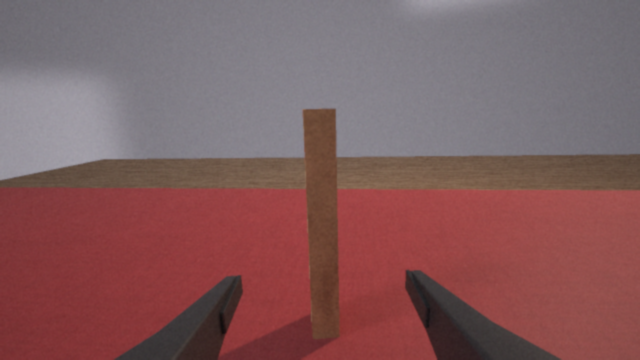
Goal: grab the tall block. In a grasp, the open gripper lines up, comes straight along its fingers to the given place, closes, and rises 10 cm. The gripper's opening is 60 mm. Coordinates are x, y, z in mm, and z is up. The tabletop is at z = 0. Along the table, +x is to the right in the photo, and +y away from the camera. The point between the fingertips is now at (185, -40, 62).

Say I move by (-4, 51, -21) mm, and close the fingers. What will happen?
It's held firmly, and lifts cleanly.
